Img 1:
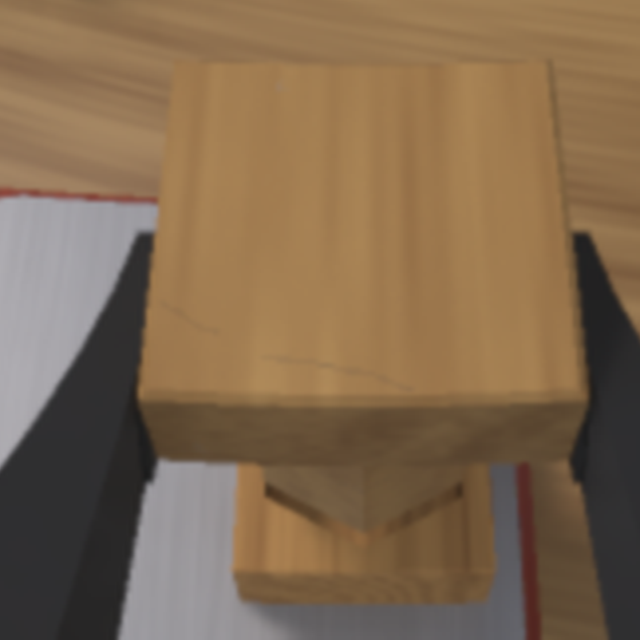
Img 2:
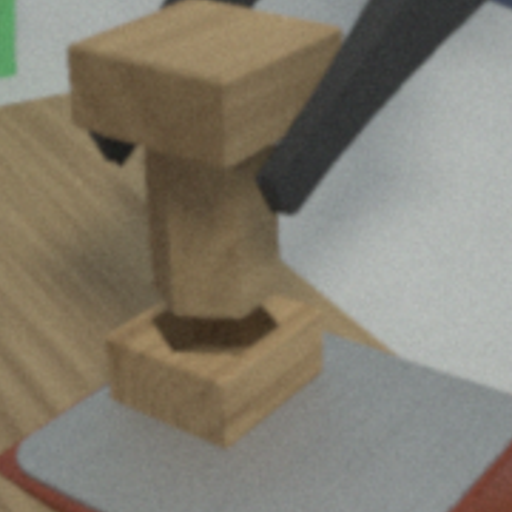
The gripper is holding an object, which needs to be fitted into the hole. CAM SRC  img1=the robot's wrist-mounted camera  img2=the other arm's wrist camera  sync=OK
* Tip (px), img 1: (363, 433)
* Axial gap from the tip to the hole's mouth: 9.9 mm
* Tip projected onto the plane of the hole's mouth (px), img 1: (363, 455)
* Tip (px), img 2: (216, 288)
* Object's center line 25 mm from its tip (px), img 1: (363, 370)
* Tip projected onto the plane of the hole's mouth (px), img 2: (217, 321)
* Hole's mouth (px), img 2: (214, 323)
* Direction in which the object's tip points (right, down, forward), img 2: [0.00, 0.93, 0.36]
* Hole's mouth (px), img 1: (363, 449)
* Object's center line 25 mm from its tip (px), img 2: (212, 200)
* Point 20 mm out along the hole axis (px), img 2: (211, 255)
